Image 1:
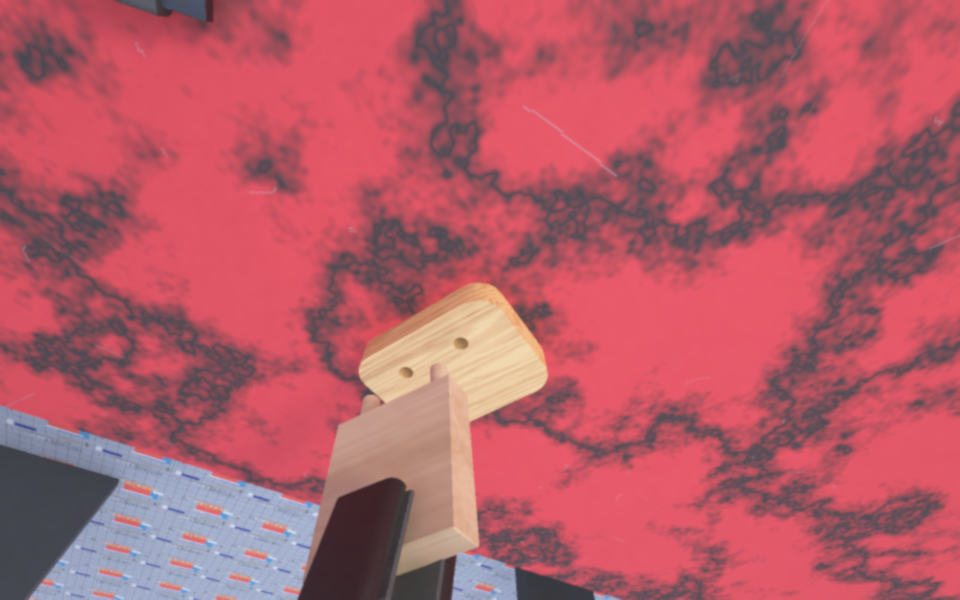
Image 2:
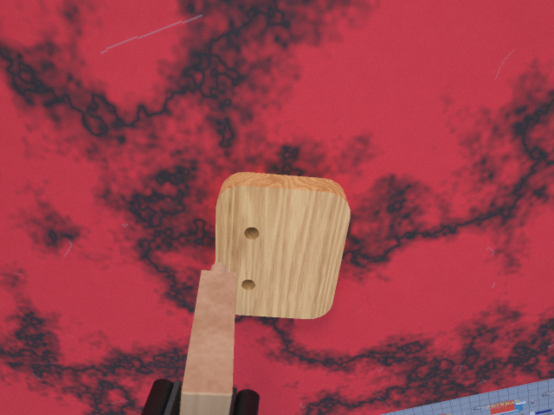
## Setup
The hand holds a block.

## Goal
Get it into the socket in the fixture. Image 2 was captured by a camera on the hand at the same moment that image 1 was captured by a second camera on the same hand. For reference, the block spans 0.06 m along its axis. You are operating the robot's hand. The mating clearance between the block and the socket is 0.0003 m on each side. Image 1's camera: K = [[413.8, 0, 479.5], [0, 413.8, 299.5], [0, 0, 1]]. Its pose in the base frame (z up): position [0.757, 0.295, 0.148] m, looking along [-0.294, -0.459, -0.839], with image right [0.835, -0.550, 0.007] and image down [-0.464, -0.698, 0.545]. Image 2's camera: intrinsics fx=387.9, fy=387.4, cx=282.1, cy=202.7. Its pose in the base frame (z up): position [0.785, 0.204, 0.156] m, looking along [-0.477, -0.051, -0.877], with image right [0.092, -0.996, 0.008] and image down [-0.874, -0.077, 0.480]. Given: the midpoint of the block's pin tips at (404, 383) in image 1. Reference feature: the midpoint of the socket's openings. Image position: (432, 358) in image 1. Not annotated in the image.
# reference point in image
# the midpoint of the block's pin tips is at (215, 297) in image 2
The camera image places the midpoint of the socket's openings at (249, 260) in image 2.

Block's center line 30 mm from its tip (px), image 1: (398, 456)
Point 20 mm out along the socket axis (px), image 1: (428, 392)
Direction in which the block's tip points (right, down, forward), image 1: [-0.09, -0.57, 0.81]
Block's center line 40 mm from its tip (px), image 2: (206, 383)
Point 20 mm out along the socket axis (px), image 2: (246, 289)
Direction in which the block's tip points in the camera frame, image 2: [-0.09, -0.44, 0.89]
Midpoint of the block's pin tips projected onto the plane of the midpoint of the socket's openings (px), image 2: (223, 260)
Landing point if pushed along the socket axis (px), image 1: (413, 341)
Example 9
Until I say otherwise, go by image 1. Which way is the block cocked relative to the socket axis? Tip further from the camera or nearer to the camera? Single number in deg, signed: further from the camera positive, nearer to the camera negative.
-1
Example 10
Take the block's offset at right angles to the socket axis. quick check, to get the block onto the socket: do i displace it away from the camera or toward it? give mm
away from the camera, 7.8 mm
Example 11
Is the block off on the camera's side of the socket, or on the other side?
the camera's side
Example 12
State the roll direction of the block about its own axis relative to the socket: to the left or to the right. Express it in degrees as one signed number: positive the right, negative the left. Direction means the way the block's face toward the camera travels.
+4
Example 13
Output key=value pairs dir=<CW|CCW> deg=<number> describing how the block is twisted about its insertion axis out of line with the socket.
dir=CW deg=4
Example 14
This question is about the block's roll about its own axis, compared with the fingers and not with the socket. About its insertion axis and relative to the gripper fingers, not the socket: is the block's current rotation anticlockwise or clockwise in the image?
clockwise
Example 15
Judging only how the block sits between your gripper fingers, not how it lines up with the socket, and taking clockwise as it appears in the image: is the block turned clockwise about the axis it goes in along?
Yes
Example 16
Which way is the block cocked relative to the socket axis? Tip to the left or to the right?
Left
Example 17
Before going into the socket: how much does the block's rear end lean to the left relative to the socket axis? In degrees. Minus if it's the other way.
-5
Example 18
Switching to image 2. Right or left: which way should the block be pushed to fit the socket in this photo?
It should be pushed to the right.
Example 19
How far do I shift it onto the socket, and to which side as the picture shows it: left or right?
11.9 mm to the right
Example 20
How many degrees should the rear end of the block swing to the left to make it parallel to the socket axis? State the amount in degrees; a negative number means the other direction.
+4
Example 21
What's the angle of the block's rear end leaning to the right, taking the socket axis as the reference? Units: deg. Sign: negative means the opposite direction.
+4
